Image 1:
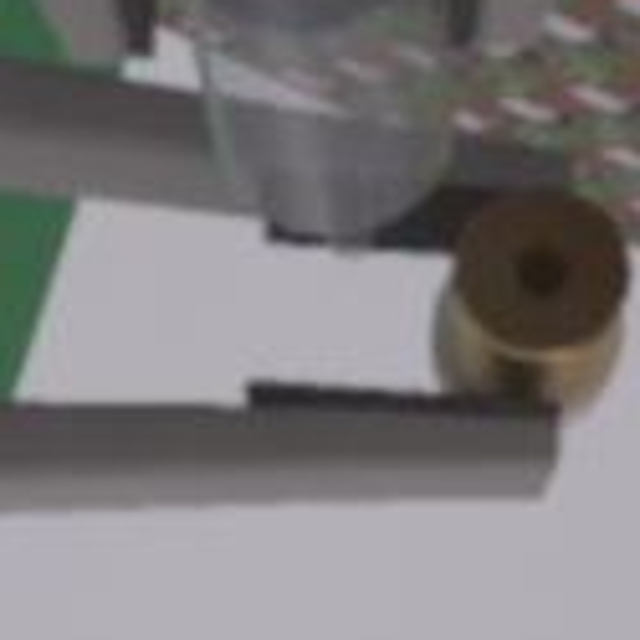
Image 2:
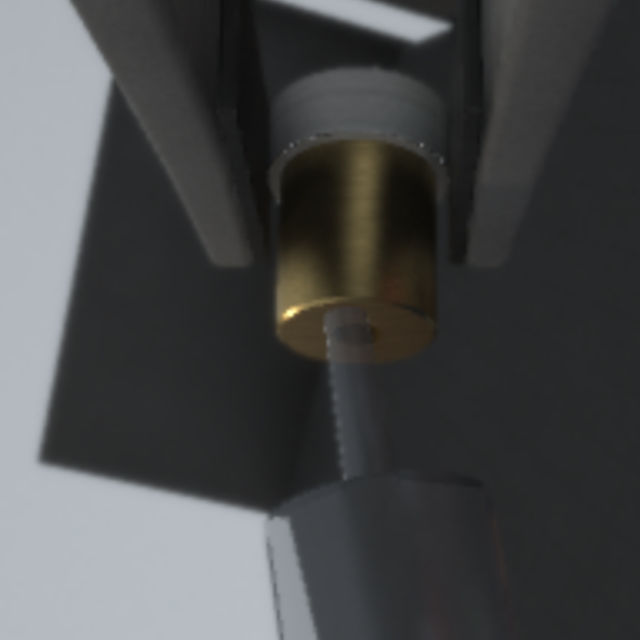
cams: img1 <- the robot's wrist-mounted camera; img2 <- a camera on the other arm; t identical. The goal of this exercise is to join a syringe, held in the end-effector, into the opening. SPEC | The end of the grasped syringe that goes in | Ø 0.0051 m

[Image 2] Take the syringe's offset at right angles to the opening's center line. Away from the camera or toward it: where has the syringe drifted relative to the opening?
Toward it
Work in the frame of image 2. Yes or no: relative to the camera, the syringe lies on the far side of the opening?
No
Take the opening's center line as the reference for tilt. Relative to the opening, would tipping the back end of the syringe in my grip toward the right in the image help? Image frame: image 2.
No
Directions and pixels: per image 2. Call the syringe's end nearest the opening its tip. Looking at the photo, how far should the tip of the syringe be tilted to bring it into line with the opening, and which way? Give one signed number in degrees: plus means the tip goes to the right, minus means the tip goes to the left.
9.0°
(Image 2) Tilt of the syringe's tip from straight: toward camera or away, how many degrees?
Away, 4.3°
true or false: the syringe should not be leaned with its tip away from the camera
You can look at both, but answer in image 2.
true
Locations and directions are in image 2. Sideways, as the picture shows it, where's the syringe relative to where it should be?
Too far left
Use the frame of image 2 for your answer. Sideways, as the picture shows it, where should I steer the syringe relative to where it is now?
Further right
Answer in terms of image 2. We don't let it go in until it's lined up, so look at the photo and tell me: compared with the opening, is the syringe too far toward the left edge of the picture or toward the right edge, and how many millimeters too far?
Toward the left edge, 1.2 mm
